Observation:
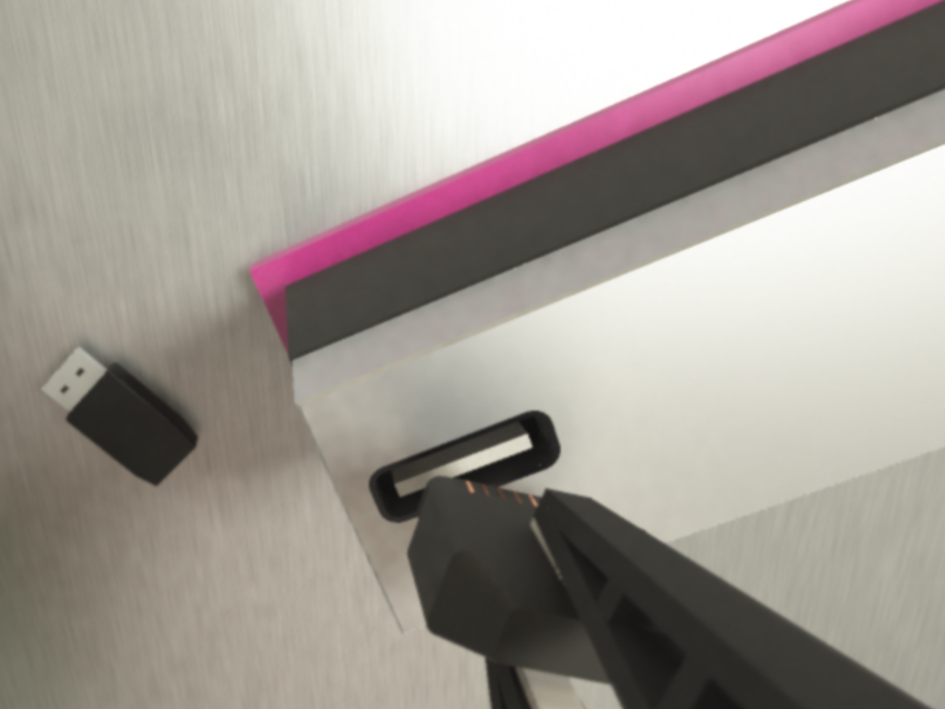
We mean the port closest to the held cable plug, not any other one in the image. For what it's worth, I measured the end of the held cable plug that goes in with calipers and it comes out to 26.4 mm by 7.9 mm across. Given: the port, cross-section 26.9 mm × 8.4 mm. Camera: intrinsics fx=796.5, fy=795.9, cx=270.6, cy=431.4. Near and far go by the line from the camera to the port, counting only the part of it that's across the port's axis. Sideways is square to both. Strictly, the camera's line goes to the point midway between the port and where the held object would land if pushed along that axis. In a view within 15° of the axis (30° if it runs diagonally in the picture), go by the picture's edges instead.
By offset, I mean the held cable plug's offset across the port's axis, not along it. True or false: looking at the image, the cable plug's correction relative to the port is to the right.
False
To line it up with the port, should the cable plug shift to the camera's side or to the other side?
the camera's side
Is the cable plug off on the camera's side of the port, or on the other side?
the other side
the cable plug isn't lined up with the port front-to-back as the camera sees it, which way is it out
back, away from the camera
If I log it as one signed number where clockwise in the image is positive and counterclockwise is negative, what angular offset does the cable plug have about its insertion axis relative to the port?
37°
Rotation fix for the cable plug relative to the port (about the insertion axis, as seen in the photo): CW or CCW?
CCW
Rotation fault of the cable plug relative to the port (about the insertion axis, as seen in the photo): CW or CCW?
CW
